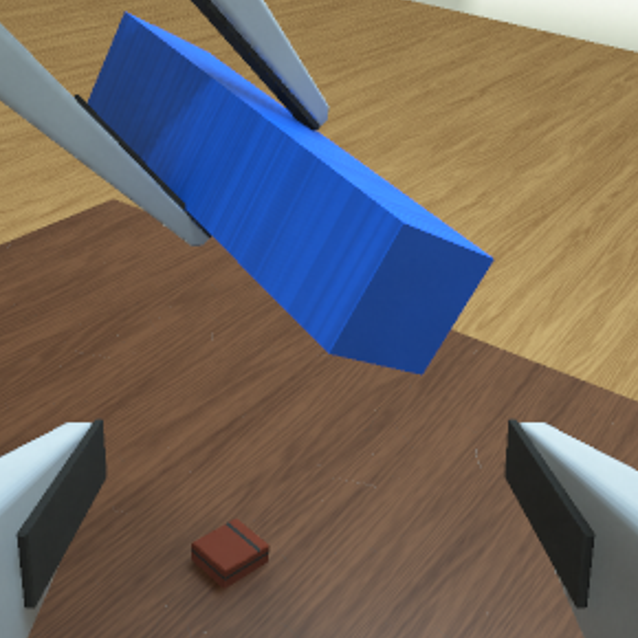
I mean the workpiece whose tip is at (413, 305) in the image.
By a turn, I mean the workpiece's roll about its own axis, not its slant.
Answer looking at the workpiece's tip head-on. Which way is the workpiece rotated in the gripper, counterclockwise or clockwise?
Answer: Counterclockwise
